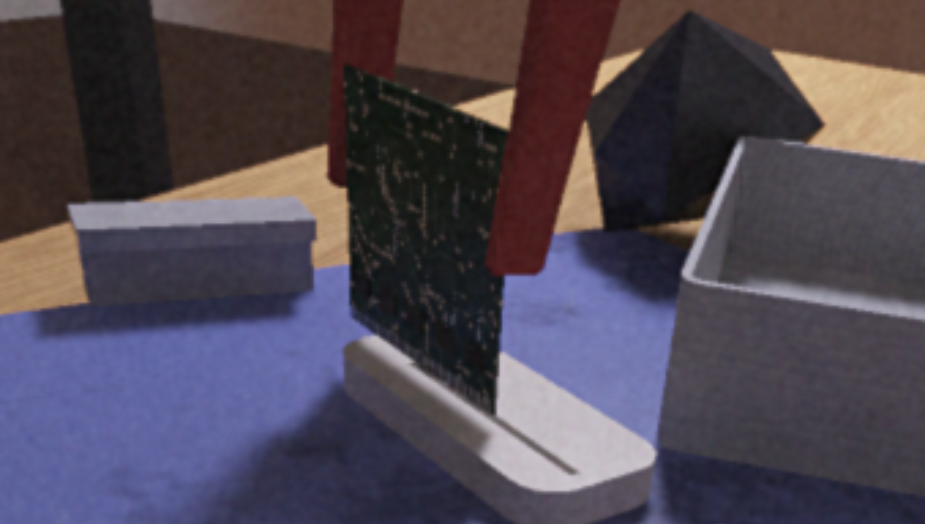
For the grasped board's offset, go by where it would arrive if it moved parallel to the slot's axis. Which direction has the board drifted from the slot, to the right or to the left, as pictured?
It has drifted to the left.
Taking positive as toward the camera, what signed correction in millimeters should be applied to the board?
+22 mm
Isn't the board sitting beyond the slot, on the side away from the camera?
Yes
